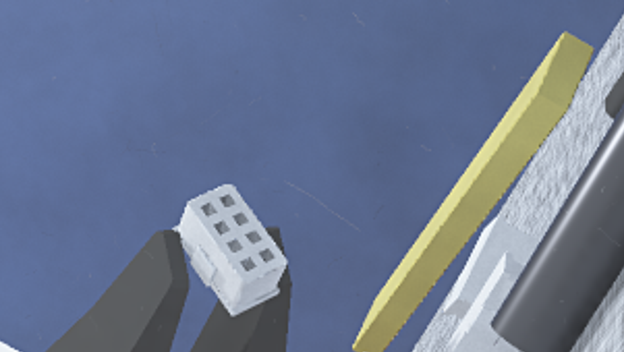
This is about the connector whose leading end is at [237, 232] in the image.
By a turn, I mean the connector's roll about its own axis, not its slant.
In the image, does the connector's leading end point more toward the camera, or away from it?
Toward
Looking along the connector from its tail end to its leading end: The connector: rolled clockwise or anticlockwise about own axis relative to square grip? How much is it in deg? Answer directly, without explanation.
24° clockwise
